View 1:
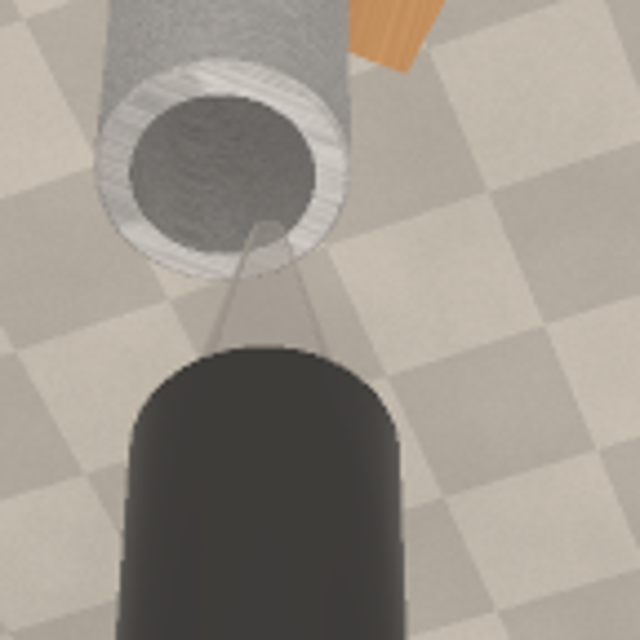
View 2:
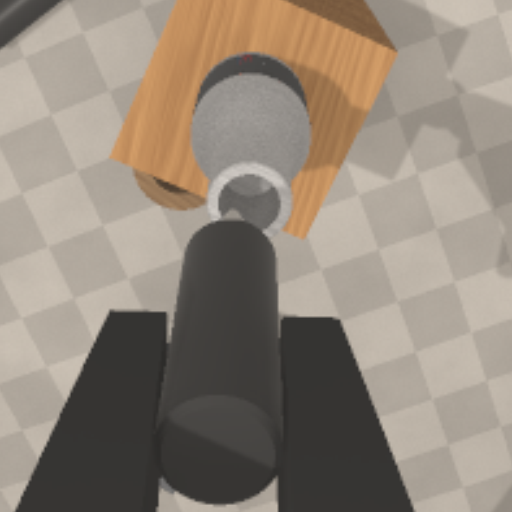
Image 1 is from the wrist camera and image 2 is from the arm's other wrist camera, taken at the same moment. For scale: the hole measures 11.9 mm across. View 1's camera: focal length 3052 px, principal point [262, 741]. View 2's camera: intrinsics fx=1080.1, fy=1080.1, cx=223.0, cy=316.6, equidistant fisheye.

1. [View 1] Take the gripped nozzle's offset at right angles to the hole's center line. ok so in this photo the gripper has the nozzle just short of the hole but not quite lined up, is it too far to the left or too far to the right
too far to the right
